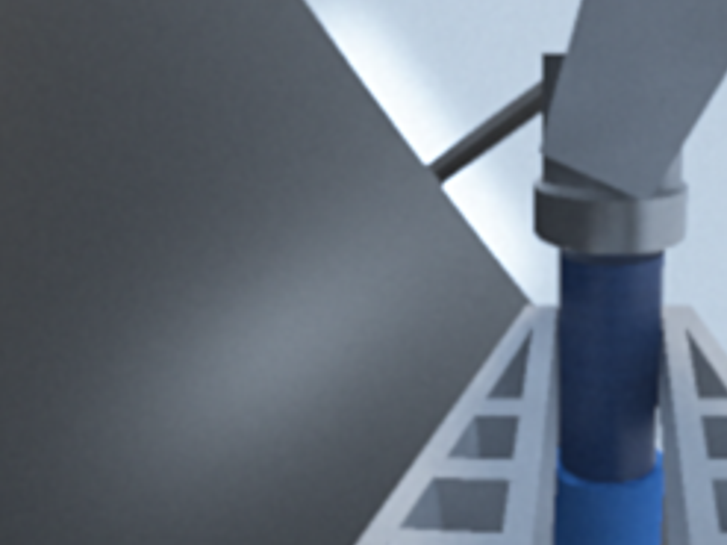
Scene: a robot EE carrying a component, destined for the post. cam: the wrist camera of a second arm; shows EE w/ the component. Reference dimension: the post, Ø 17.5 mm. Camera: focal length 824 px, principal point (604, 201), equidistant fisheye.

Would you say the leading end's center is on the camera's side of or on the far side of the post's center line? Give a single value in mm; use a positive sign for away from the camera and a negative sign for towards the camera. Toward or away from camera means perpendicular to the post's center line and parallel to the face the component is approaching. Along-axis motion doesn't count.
0
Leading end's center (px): (609, 233)
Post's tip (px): (611, 249)
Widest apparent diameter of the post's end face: 107 px
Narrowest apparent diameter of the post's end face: 31 px
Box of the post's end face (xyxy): [557, 234, 664, 266]
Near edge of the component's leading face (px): (609, 255)
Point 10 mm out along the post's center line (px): (612, 189)
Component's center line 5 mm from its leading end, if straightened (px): (610, 203)
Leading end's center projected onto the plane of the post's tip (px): (609, 248)
